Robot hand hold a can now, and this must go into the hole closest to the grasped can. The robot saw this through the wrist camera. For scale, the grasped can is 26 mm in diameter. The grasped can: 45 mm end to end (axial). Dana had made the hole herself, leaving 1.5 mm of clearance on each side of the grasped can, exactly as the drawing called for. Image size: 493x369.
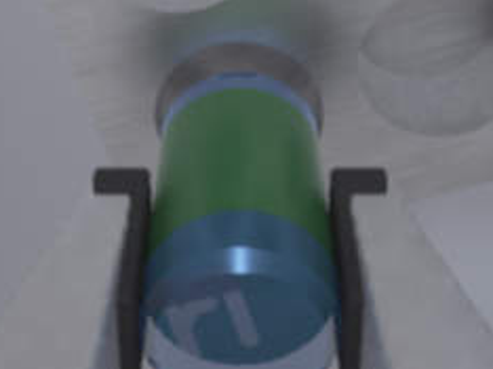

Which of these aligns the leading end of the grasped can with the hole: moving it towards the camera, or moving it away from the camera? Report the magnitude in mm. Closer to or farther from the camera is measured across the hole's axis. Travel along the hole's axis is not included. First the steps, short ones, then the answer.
Leading end at [239, 133], hole at [239, 116]
Gap along the axis ≈ 2.8 mm
Pushed straight in, it lands at [239, 123]
Its miss has a component of 7.0 px away from the camera
Scale that way ≈ 5.03 px/mm
Offset = 7.0 / 5.03 = 1.4 mm
Answer: 1.4 mm towards
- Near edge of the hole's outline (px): [239, 41]
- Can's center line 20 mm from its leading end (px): [239, 211]
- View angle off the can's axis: 34°
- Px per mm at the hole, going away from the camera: 5.0
